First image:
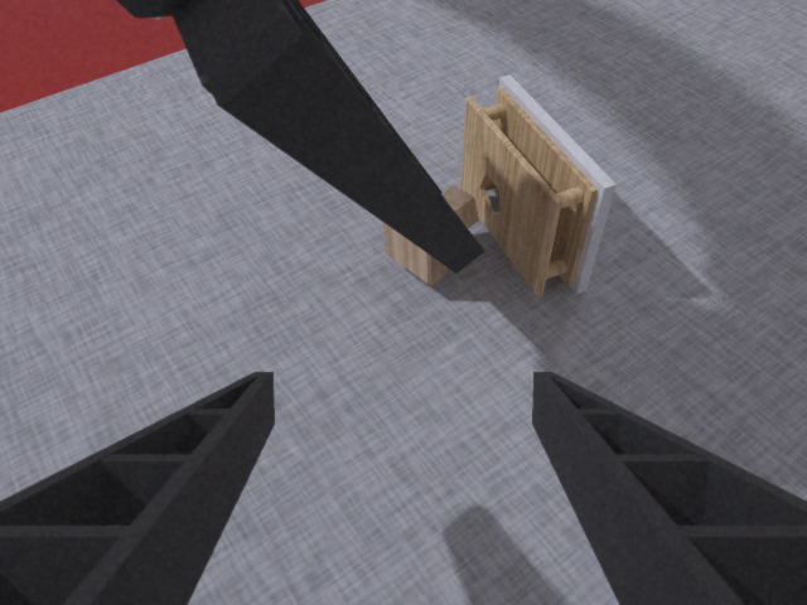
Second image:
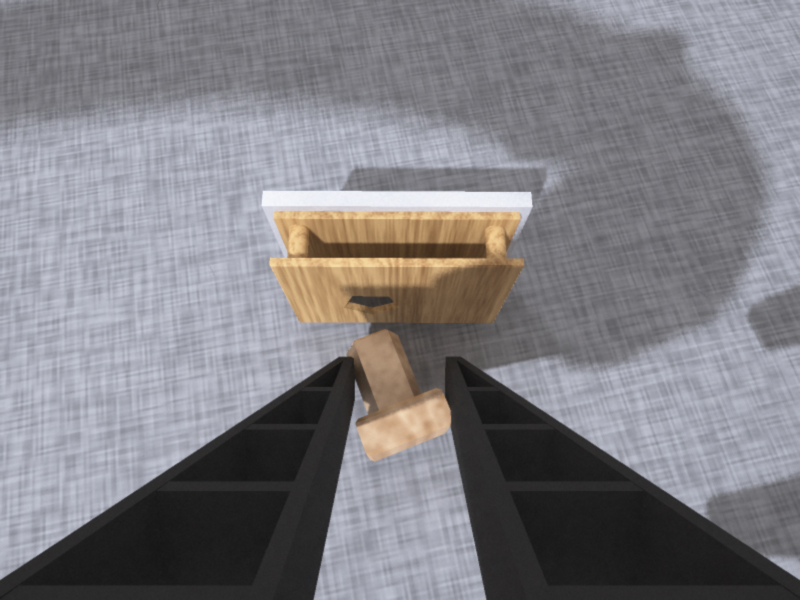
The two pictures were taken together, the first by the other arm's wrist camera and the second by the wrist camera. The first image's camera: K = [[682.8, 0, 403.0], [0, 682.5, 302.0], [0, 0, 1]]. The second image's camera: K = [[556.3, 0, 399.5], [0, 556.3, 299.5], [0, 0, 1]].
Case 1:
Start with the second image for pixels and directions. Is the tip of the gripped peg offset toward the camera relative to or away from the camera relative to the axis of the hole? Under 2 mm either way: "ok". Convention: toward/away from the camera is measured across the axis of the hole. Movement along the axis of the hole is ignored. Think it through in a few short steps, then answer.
The second image: tip at (371, 340), hole at (371, 304)
The first image: tip at (464, 204), hole at (490, 195)
Let g be the gap along the axis, d the offset away from the second image's camera, and s the offset to the right in the second image
s ≈ 0.1 mm
In the second image it looks 9.9 mm out along the axis: 0.94 g + 0.34 d = 9.9
In the first image it looks 0.1 mm across the axis (down is positive): 0.67 d + 0.75 s = 0.1
Solving: g = 10.5 mm, d = 0.0 mm
Answer: ok
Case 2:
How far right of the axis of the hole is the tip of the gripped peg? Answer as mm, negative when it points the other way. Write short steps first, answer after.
Tip at (371, 340), hole at (371, 304)
Gap along the axis ≈ 10.6 mm
Pushed straight in, it lands at (371, 304)
Its miss has a component of 0.3 px right
Scale that way ≈ 3.51 px/mm
Offset = 0.3 / 3.51 = 0.1 mm
Answer: +0.1
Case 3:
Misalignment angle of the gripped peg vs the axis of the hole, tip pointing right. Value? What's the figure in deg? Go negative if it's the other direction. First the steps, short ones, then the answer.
Tip at (371, 340)
30 mm back along its center line: (410, 443)
If it were straight, that would be at (368, 451)
The difference has a component of 41.8 px right
At about 3.83 px/mm, that's 41.8 / 3.83 = 10.9 mm
Its back end leans asin(10.9 / 30) = 21° that way, so its tip points left
Answer: -21
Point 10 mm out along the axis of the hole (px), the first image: (465, 203)
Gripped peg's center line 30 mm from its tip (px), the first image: (405, 247)
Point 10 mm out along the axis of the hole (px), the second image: (370, 338)
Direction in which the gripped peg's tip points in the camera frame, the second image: [-0.36, -0.88, 0.31]
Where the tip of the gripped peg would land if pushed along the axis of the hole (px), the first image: (490, 195)
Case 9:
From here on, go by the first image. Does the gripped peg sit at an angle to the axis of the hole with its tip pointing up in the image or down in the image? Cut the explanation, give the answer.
Up
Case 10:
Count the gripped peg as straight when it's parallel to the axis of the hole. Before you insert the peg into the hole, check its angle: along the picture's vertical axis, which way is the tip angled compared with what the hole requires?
Up
